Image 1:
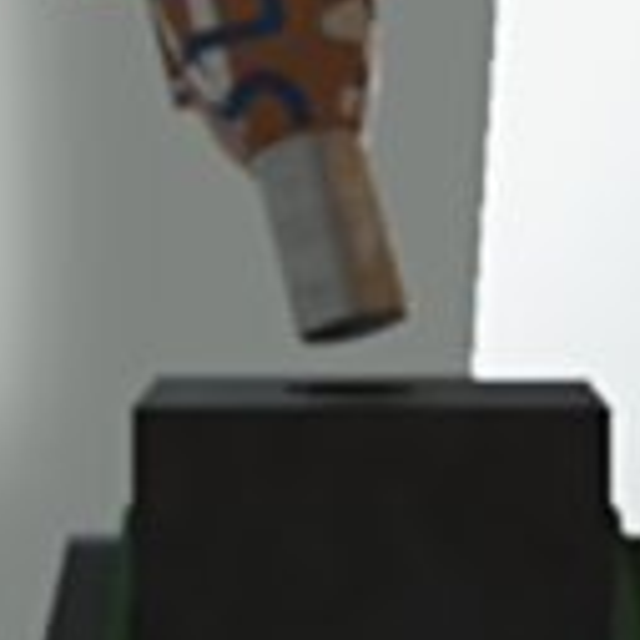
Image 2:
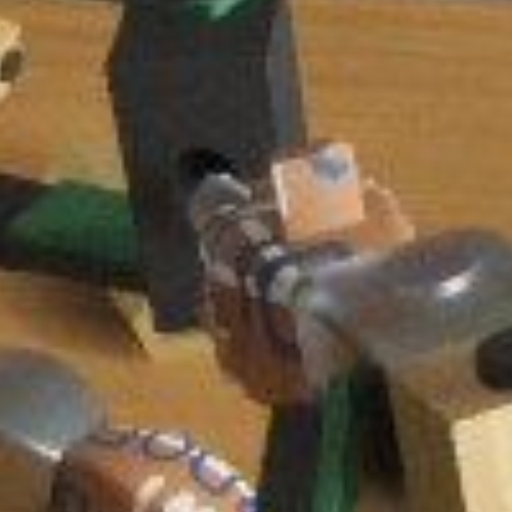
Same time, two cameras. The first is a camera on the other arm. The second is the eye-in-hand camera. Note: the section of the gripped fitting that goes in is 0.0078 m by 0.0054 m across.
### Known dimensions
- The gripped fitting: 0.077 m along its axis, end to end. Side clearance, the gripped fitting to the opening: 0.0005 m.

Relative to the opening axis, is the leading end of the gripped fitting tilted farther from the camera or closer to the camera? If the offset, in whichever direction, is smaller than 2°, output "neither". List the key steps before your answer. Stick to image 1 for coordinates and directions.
If it were straight, the gripped fitting would be seen about 84° from end-on
It's seen about 109° from end-on
Its tail end leans 109 - 84 = 25° farther from the camera, so its leading end points closer to the camera
Final answer: closer
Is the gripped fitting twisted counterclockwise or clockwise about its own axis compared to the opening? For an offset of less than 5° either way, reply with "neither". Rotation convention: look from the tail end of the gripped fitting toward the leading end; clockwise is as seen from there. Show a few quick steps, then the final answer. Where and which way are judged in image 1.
Across its leading end, its midline runs from (298, 341) to (410, 313)
Matched to the opening, that would run from (299, 342) to (410, 312)
So it's rolled about 2° counterclockwise
Final answer: neither
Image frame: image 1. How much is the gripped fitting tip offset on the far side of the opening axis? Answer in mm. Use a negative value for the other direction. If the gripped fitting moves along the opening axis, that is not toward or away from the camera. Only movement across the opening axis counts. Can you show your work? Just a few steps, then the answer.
Image 1: leading end at (354, 327), opening at (348, 389)
Image 2: leading end at (219, 211), opening at (206, 186)
Let g be the gap along the axis, d the offset away from image 1's camera, and s the offset to the right in image 1
s ≈ 0.4 mm
In image 1 it looks 4.1 mm out along the axis: 0.99 g + 0.13 d = 4.1
In image 2 it looks 1.7 mm across the axis (right is positive): 0.94 d + 0.33 s = 1.7
Solving: g = 3.9 mm, d = 1.7 mm
Final answer: 1.7
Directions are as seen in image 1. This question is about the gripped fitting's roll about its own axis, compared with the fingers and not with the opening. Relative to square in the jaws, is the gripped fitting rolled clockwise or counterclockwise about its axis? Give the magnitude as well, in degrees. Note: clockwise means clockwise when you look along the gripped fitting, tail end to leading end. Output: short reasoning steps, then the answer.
Across its leading end, its midline runs from (298, 341) to (410, 313)
Square in the fingers, that would run from (300, 344) to (409, 310)
So it's rolled about 9° counterclockwise
Final answer: 9° counterclockwise
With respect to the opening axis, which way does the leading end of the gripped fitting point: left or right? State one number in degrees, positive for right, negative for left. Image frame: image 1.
14
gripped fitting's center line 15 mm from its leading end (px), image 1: (300, 128)
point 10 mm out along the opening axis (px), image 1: (348, 237)
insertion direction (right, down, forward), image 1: [0.00, 0.99, 0.10]
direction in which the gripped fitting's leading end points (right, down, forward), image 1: [0.25, 0.91, -0.33]
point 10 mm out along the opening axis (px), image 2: (192, 245)
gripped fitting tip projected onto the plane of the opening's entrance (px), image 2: (224, 189)
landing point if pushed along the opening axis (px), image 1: (354, 385)
